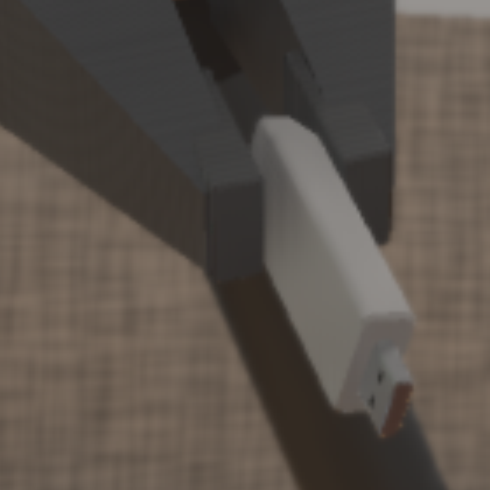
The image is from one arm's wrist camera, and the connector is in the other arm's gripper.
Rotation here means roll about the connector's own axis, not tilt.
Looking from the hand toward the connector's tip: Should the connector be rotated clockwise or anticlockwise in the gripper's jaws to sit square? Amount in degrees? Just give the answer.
clockwise, 16 deg
